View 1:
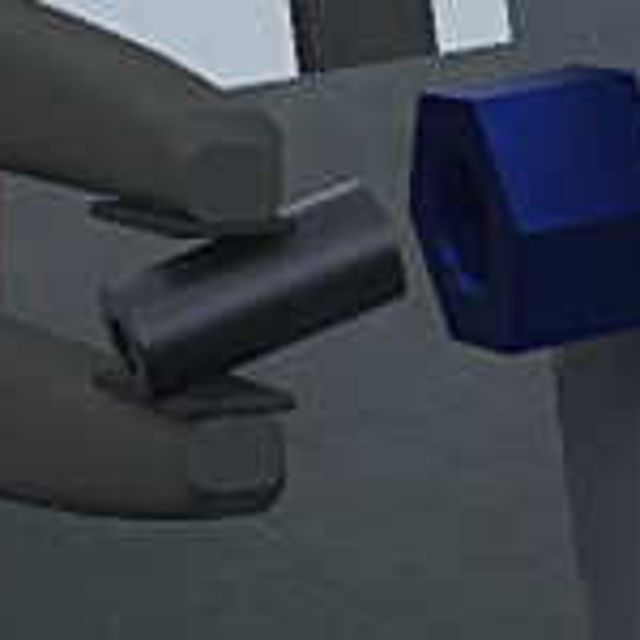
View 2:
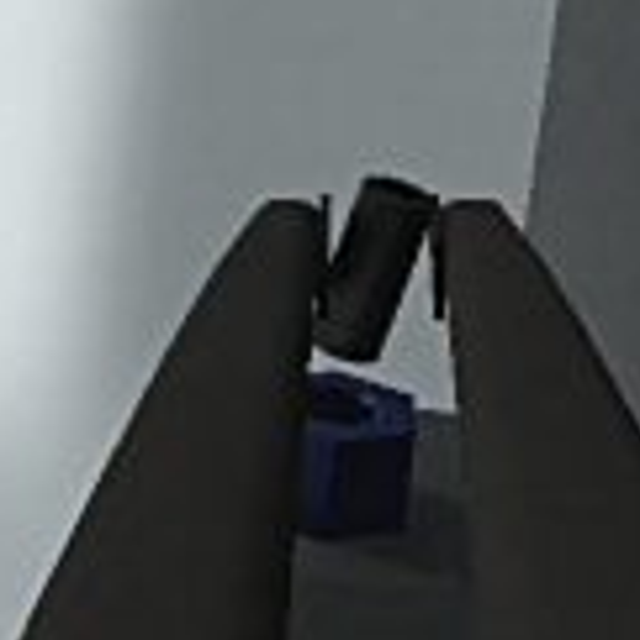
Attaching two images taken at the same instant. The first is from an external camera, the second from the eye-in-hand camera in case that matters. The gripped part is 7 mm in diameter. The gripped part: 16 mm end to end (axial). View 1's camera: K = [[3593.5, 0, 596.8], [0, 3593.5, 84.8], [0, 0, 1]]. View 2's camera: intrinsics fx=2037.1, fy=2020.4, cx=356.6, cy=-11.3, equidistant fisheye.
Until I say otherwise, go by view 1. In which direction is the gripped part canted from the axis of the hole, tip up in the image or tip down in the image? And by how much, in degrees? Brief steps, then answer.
Tip at (377, 240)
10 mm back along its center line: (215, 308)
If it were straight, that would be at (208, 272)
The difference has a component of 36.8 px down in the image
At about 18.26 px/mm, that's 36.8 / 18.26 = 2.0 mm
Its tail end leans asin(2.0 / 10) = 12° that way, so its tip points up in the image
So: 12° up

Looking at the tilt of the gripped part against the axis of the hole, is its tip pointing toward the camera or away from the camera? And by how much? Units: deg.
4° toward
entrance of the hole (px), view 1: (461, 222)
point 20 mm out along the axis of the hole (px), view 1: (124, 285)
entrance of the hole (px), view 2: (335, 404)
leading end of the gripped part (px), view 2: (342, 344)
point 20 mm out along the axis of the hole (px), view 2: (362, 195)
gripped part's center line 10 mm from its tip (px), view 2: (379, 246)
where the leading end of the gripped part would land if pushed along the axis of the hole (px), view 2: (335, 400)
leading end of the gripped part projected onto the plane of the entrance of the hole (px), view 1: (467, 223)

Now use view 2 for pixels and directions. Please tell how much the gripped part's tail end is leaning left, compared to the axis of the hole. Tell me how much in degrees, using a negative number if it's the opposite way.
-12

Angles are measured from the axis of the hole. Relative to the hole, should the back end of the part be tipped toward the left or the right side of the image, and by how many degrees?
Toward the left side, 12 degrees
